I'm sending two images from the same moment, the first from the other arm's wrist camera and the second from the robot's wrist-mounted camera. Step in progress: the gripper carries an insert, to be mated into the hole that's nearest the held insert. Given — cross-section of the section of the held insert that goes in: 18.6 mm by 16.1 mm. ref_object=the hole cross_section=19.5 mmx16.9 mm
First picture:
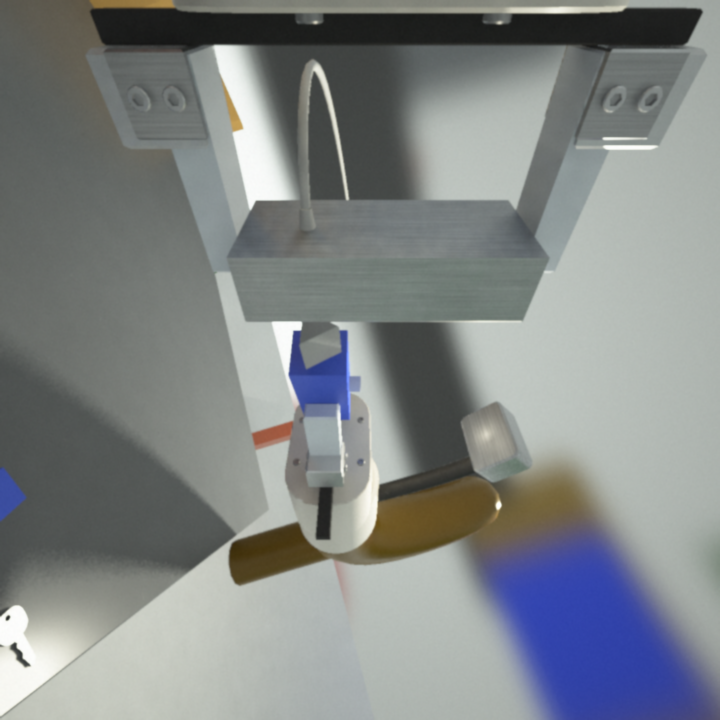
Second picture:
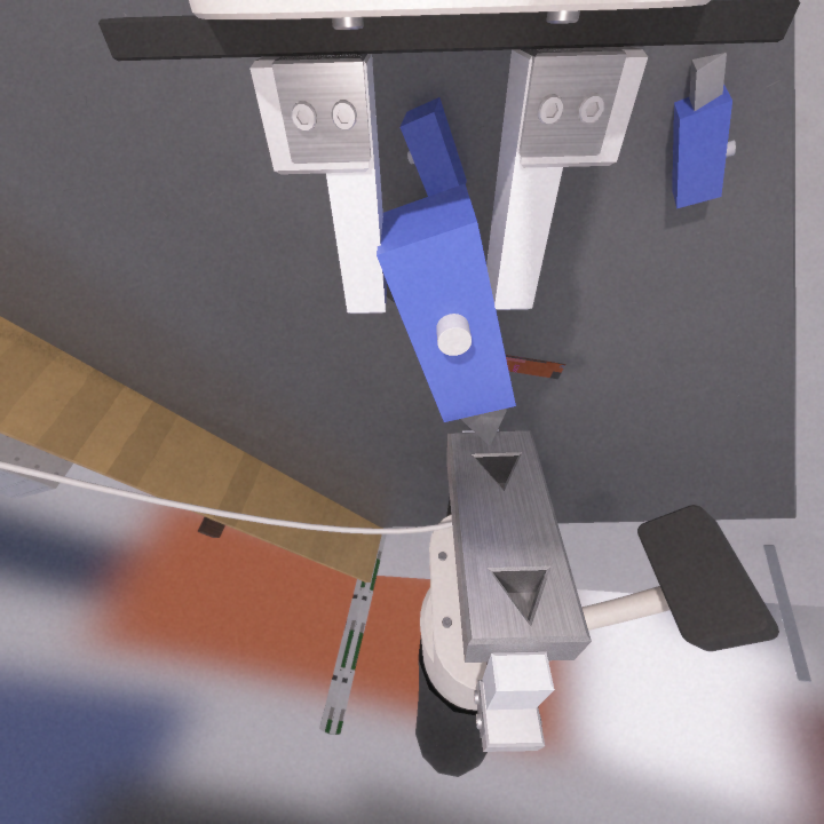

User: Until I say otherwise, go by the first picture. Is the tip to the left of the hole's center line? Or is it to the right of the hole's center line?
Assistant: left
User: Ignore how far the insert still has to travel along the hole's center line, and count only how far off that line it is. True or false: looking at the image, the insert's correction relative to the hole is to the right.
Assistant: True
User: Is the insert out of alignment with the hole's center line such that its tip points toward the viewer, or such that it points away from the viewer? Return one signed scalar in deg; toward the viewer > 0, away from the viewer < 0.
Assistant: 15.6
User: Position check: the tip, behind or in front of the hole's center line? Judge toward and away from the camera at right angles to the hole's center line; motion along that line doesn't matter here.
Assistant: behind
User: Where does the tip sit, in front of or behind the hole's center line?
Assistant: behind
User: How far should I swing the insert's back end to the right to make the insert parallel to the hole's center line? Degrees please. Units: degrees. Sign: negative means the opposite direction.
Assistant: -2.3
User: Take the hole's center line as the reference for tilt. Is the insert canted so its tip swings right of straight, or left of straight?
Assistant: Left
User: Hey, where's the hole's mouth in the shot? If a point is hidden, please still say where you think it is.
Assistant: (314, 291)
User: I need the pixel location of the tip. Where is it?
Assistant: (313, 325)
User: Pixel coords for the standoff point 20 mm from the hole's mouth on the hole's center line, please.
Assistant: (319, 332)
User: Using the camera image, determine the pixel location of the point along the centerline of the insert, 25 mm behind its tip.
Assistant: (319, 354)
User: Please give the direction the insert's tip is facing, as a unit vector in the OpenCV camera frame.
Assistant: [0.00, -0.48, -0.88]
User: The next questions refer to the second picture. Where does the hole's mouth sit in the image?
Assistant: (499, 465)
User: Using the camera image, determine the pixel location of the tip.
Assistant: (486, 426)
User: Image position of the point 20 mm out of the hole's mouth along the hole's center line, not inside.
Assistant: (504, 435)
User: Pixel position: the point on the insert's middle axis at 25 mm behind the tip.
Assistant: (473, 382)
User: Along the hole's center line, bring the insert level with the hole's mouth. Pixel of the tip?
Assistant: (481, 460)
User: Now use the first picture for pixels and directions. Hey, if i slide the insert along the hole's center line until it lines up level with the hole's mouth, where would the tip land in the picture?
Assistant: (308, 280)
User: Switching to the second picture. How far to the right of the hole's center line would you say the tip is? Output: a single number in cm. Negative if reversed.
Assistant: -0.76
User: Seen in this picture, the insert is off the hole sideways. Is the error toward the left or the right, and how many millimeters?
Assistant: Toward the left, 7.6 mm
